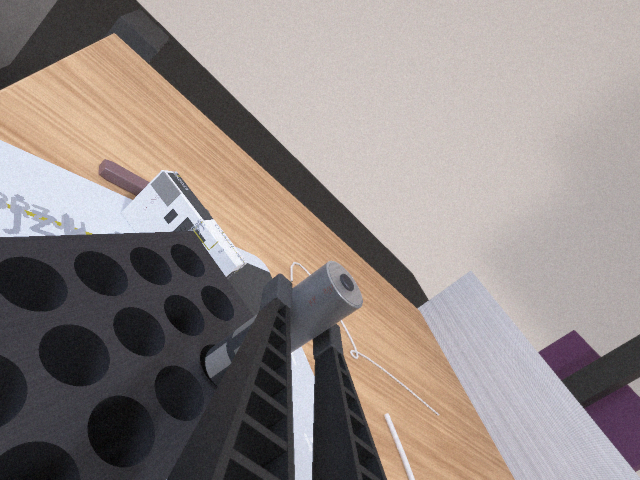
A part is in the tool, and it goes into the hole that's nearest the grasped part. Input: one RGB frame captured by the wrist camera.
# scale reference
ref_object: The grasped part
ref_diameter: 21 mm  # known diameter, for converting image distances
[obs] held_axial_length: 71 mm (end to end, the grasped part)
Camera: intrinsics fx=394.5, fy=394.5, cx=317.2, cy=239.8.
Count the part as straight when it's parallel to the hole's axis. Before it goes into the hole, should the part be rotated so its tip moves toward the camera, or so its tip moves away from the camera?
It should be rotated so its tip moves toward the camera.
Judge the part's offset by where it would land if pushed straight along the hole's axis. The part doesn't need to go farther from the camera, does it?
Yes, it does.
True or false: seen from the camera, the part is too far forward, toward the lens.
True
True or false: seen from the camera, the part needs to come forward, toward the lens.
False
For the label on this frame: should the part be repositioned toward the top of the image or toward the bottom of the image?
Top
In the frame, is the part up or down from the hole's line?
It's down from the line in the frame.
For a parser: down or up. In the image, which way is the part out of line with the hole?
down
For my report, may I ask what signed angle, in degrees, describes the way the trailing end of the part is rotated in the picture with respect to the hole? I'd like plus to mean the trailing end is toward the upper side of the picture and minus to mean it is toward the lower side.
-3°
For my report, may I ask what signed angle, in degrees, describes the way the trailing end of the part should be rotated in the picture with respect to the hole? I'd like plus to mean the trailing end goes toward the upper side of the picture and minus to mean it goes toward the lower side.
+3°
